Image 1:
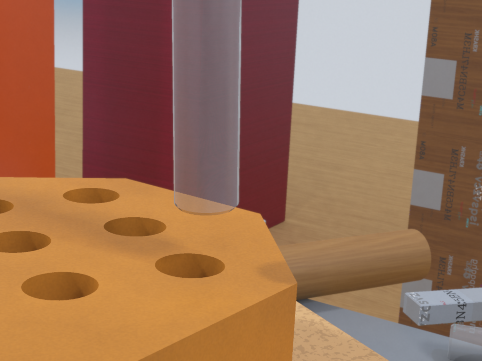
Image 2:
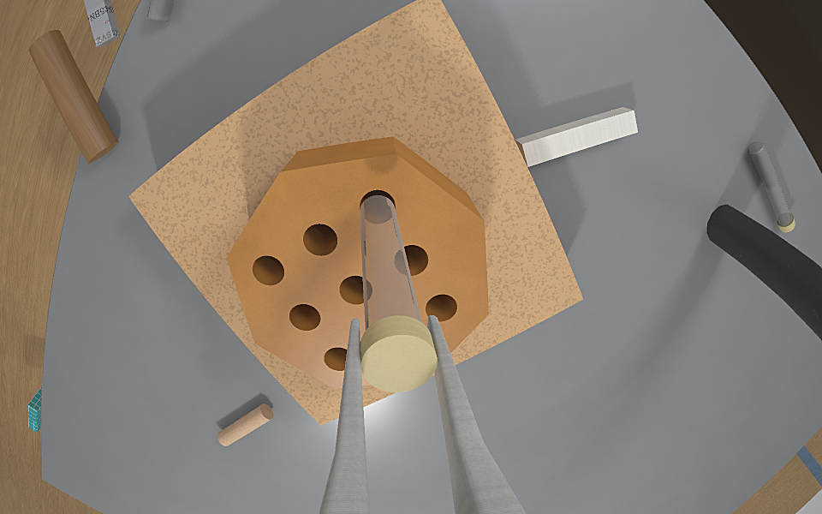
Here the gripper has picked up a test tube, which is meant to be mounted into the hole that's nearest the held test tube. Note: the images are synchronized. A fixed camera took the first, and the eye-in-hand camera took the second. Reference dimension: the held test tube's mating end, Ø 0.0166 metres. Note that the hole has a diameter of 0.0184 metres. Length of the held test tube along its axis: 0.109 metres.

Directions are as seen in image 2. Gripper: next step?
Tilt the test tube's back end 3° left, pivoting on its tip. Shift the test tube 4 mm away from the camera. Then push it straight in.
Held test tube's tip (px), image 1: [206, 205]
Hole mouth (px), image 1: [190, 265]
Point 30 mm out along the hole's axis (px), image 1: [193, 153]
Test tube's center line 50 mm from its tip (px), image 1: [206, 8]
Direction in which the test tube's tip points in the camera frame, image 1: [-0.01, 0.95, 0.31]
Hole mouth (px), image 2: [377, 207]
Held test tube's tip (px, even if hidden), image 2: [377, 211]
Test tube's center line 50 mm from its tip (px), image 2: [384, 259]
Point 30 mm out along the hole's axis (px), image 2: [377, 228]
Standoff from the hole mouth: 16 mm
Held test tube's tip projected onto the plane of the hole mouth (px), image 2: [377, 200]
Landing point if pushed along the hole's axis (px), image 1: [203, 265]
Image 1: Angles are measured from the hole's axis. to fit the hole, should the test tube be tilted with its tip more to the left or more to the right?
left
